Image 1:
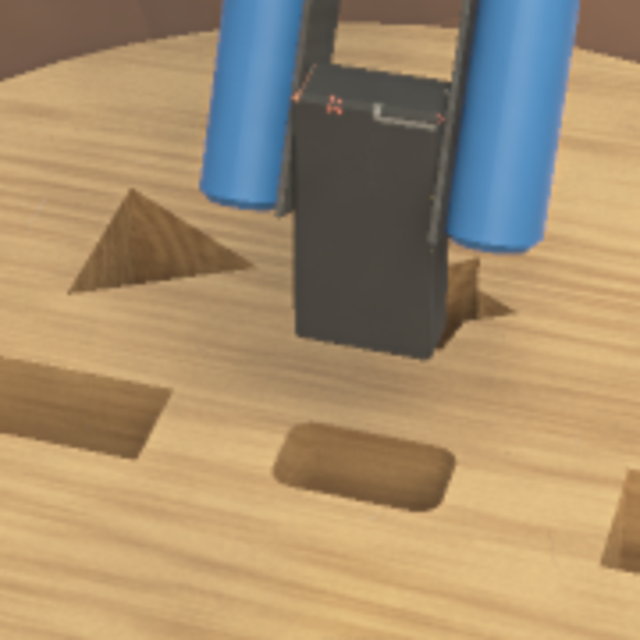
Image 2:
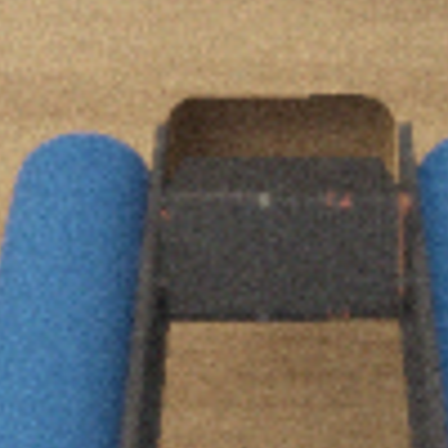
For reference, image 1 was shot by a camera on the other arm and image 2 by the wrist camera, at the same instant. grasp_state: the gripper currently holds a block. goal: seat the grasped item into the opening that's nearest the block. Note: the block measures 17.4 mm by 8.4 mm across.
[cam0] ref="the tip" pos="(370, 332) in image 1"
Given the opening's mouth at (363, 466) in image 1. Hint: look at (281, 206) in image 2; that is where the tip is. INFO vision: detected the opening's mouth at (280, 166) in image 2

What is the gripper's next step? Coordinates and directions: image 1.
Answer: It's lined up and straight, so push it straight in.
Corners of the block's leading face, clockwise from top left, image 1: (315, 304), (440, 327), (426, 361), (299, 337)
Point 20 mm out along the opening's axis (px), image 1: (366, 343)
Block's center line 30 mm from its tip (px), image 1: (373, 131)
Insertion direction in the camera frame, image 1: [0.07, 0.82, 0.57]
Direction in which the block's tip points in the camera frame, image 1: [0.07, 0.82, 0.57]
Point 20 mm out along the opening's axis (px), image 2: (282, 185)
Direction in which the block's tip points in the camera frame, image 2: [-0.02, 0.15, 0.99]
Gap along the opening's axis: 20.4 mm
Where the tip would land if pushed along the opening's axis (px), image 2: (280, 183)
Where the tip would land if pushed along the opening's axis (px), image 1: (367, 458)

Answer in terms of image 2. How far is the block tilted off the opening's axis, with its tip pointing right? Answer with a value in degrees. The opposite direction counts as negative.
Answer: 0

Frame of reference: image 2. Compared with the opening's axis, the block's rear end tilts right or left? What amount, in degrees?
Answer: 0°
